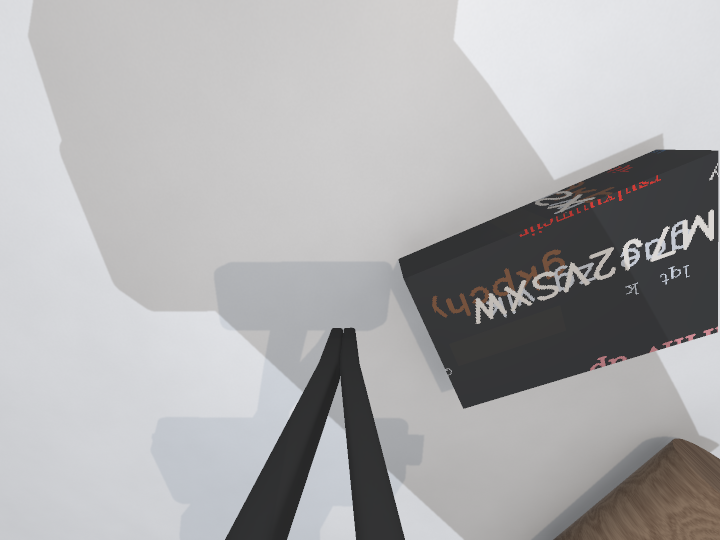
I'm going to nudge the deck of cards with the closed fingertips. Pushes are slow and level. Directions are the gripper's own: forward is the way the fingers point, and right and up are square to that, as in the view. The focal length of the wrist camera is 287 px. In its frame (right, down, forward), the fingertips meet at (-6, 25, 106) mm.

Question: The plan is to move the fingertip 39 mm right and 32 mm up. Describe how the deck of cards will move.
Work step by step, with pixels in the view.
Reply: The push goes from (343, 338) to (459, 255).
In the view, it goes mostly right.
The center of mass is at (549, 293). Projected to the push's height, it's at (557, 300).
The push's line passes above the center of mass.
Pushing right, above the center of mass, turns it clockwise.
Answer: It slides, and turns clockwise by about 20° (seen from above).

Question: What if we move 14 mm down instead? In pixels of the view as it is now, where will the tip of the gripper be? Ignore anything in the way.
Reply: (345, 367)

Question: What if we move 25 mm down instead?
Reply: (346, 388)

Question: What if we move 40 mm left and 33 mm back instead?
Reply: (185, 415)
